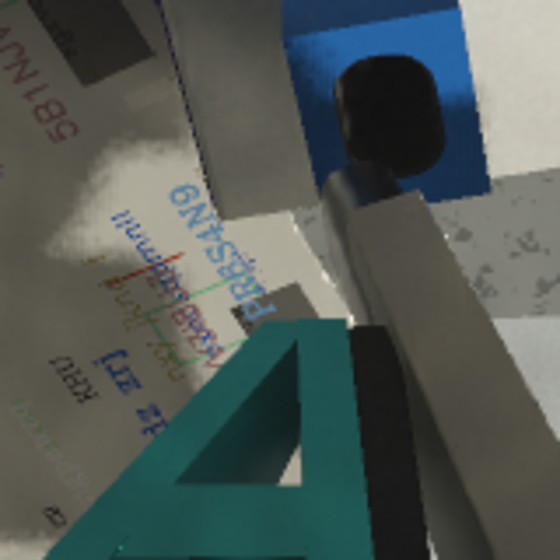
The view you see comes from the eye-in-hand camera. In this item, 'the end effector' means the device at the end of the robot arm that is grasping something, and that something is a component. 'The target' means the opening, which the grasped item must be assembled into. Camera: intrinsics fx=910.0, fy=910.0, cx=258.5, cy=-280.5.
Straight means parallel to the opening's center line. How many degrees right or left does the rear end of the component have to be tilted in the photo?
14° left.

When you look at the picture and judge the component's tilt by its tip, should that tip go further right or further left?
The tip should go further right.

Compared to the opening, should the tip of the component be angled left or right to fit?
Right.

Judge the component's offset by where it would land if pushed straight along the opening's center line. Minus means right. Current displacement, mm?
2.7 mm

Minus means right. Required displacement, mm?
-2.7 mm

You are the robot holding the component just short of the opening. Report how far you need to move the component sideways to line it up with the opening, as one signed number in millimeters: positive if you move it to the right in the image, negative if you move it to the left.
+2.7 mm

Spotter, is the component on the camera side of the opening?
No

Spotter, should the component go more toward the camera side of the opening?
Yes

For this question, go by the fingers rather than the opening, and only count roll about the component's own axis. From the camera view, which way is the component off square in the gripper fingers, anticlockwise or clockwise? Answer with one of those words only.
anticlockwise

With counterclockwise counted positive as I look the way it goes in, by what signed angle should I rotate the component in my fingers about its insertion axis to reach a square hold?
-7°

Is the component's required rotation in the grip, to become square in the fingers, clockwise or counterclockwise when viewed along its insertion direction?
Clockwise

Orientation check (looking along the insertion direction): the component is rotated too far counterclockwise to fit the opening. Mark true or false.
False

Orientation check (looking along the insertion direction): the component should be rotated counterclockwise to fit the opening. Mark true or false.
True
